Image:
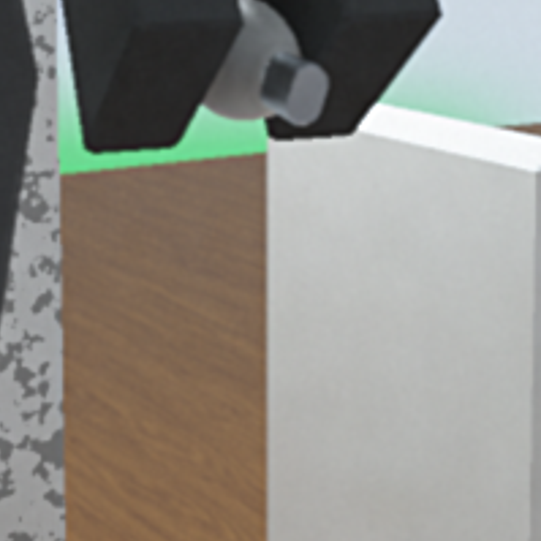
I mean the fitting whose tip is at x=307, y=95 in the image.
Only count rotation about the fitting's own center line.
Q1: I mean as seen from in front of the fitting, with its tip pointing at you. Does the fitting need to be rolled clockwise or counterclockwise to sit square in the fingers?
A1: counterclockwise
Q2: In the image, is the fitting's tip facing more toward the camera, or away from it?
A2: toward
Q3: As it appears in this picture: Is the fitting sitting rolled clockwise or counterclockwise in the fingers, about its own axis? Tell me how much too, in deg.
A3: clockwise, 17 degrees
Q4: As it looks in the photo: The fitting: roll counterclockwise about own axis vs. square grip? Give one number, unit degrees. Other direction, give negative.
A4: -17
